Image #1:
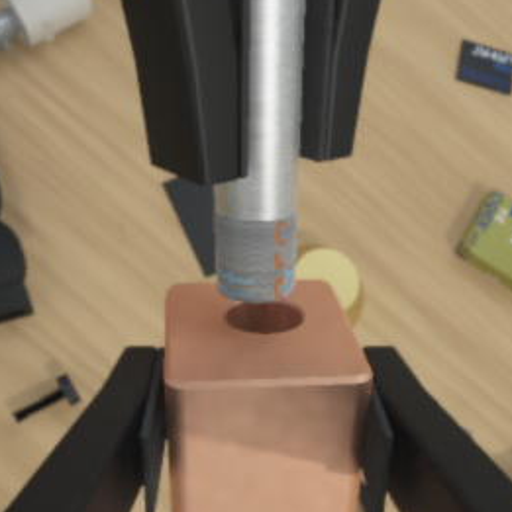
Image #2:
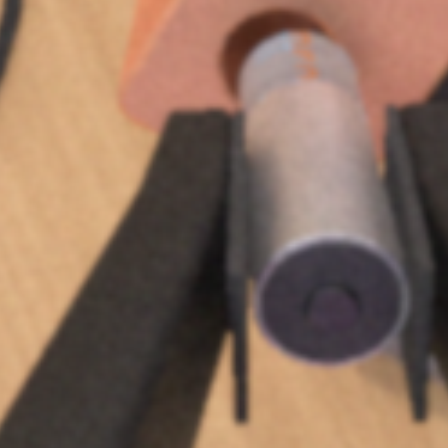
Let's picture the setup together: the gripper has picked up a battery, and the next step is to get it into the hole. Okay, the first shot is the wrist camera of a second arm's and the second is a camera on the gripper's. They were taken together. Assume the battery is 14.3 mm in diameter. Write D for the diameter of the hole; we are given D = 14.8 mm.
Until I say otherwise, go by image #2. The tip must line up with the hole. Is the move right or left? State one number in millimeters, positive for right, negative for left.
-2.1

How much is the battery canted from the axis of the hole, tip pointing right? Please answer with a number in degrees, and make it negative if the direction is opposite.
-2

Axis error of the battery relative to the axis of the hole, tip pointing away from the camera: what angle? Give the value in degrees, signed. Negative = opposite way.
1

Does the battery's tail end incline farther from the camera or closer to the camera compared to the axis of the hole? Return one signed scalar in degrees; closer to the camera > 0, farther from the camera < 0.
1
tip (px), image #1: (255, 287)
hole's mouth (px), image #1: (263, 314)
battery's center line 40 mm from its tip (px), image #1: (256, 53)
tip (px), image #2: (298, 85)
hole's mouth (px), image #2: (279, 66)
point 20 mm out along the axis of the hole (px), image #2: (283, 135)
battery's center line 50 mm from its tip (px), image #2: (331, 304)
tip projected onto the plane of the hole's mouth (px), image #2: (296, 65)
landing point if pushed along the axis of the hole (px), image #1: (254, 317)

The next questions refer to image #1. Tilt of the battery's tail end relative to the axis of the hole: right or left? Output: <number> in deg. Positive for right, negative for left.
-1
